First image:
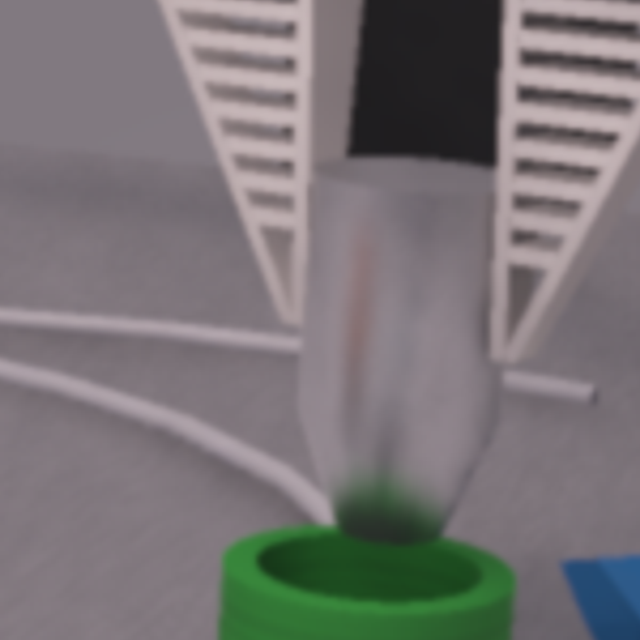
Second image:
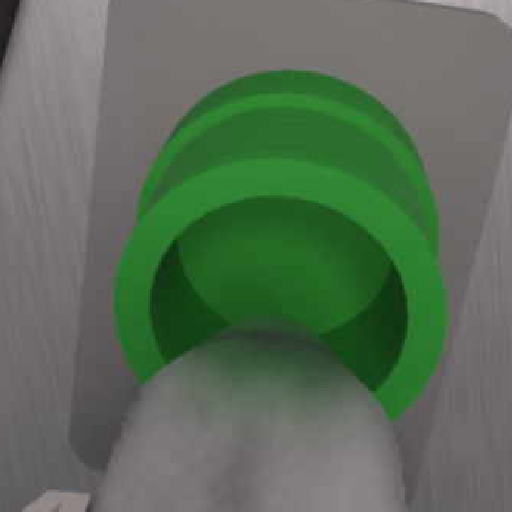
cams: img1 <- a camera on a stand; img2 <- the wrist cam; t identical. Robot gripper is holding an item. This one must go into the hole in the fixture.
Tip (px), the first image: (389, 529)
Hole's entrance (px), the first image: (369, 566)
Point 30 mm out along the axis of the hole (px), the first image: (384, 362)
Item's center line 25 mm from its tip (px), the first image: (402, 360)
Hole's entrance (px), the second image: (276, 316)
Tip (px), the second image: (269, 370)
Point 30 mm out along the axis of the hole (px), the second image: (259, 479)
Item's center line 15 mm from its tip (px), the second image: (259, 449)
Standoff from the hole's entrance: 0.005 m
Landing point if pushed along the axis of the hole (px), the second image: (271, 350)
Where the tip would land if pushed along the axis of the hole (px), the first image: (386, 559)

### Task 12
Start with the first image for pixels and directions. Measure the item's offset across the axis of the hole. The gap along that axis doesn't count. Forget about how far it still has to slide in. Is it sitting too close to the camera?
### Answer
No

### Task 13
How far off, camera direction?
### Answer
4 mm too far from the camera.

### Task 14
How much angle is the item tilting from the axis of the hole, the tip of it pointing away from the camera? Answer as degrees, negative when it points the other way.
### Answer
1

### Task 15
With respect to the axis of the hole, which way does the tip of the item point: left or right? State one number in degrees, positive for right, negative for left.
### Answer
0

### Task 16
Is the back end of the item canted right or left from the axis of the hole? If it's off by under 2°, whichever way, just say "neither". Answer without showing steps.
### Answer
neither

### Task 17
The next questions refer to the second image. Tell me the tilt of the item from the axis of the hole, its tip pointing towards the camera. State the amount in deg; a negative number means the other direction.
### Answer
0
